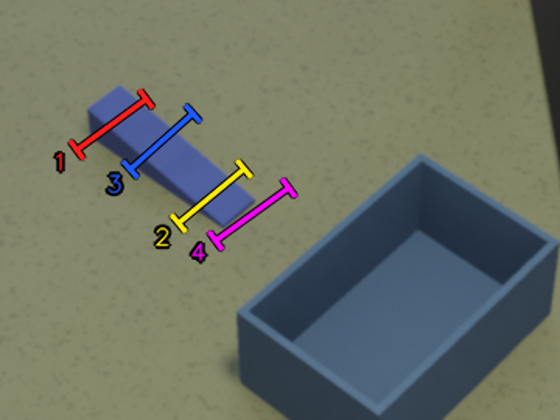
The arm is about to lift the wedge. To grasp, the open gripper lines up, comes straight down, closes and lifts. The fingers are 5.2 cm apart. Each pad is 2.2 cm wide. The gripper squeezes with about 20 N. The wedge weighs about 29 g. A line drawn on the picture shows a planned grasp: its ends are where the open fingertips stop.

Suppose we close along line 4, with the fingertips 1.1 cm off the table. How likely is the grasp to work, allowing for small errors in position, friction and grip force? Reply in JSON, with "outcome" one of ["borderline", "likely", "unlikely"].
{"outcome": "unlikely"}
